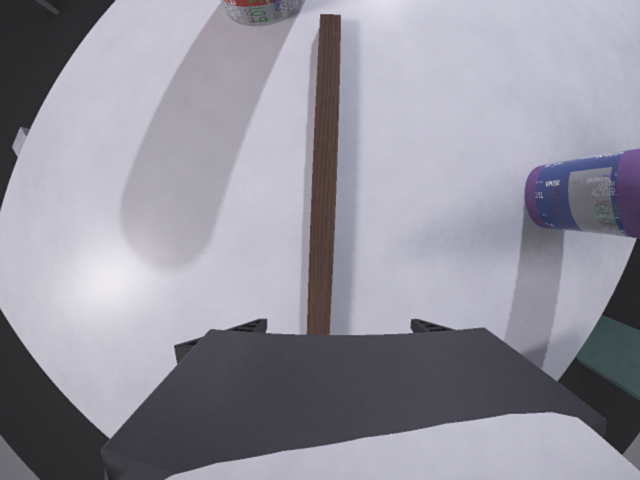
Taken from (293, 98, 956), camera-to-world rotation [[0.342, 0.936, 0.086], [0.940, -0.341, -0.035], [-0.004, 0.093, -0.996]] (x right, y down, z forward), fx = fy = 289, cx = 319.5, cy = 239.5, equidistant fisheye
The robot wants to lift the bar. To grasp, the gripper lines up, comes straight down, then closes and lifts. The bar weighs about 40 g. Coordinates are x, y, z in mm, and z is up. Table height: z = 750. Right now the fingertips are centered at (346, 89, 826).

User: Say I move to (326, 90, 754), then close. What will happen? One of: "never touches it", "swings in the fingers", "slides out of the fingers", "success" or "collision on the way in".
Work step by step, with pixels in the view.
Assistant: Open fingertips: (277, 260) and (375, 261)
Their height above the table: 4 mm
Way in: clear.
The fingers overlap it by 11 mm from their tips.
Width at the pads: 15 mm
Once gripped, the pads press on it head-on.
Weight: about 40 g
Center of mass: (324, 176), 59 mm horizontally from the middle of where it's gripped
The pads can hold that.
Answer: success

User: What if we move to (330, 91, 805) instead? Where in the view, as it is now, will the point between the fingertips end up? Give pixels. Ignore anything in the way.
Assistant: (332, 283)

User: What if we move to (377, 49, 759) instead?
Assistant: (297, 344)

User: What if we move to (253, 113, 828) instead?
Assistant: (321, 119)

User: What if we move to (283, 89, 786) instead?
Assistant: (300, 202)
